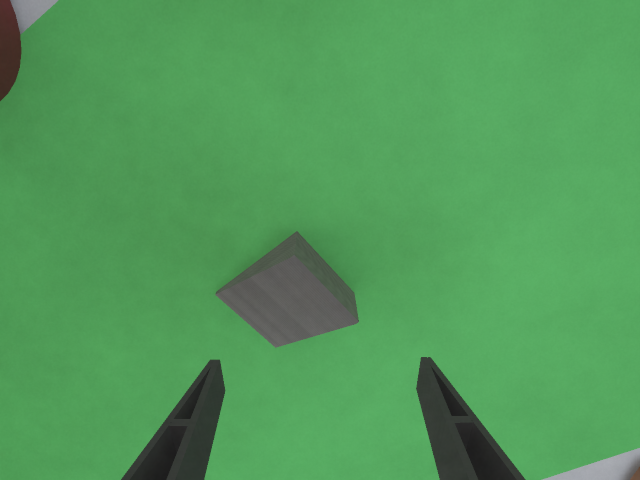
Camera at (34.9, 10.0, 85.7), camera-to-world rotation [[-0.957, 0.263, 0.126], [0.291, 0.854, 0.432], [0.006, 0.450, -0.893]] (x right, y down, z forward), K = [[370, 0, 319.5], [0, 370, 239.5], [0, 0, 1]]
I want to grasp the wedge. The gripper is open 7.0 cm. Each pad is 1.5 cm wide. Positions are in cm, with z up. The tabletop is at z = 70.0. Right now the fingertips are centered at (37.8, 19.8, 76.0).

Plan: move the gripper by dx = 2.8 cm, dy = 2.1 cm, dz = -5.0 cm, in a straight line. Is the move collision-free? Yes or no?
Yes

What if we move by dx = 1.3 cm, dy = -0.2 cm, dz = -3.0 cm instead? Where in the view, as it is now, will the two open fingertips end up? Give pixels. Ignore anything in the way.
(210, 323) and (371, 322)

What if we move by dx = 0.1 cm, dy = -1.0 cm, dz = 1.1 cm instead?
(198, 380) and (416, 378)
